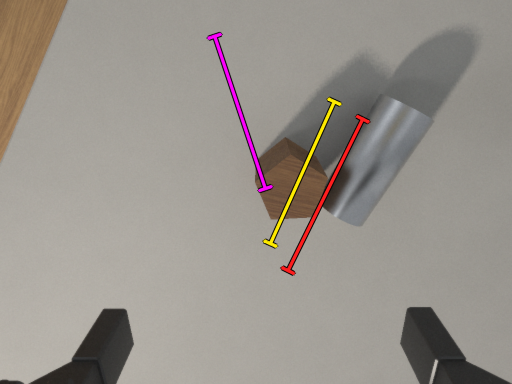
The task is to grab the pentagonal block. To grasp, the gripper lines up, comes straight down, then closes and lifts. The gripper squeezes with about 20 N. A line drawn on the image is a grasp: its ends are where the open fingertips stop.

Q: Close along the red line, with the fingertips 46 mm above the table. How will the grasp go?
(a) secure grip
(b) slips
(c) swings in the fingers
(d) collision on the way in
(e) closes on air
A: e
